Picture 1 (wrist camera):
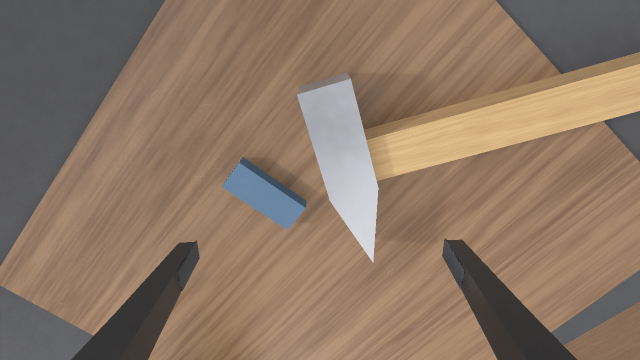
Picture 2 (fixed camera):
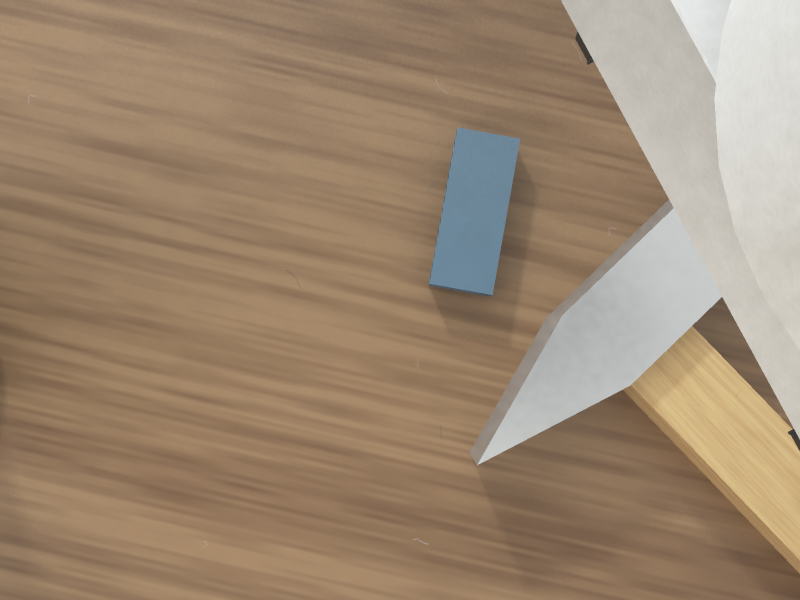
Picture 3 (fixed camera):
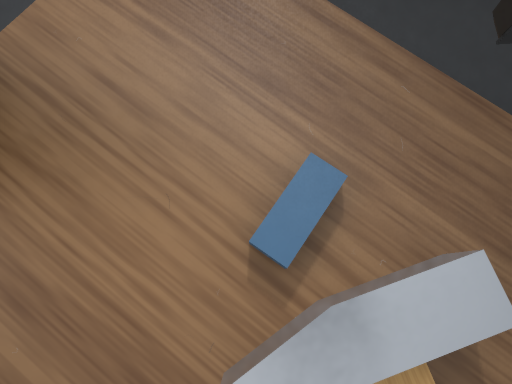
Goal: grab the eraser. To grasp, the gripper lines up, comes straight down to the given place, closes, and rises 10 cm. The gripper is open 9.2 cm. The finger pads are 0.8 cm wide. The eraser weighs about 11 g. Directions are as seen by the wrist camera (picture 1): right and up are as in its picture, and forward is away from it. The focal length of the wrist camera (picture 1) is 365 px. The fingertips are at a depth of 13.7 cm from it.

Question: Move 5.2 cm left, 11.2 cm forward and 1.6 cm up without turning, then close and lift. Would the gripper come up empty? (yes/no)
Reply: no

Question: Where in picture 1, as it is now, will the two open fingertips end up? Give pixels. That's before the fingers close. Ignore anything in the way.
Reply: [177, 195] and [312, 193]

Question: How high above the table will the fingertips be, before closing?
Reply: 0.6 cm

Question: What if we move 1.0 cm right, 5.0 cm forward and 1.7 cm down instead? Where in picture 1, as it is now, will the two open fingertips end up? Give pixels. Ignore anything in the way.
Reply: [249, 264] and [428, 262]

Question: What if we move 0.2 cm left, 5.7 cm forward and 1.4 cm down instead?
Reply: [229, 255] and [402, 253]

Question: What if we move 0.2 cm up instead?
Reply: [198, 242] and [443, 240]

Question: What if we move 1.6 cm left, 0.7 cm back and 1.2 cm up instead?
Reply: [147, 218] and [406, 215]

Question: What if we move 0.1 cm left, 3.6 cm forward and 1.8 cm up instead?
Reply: [221, 196] and [414, 194]
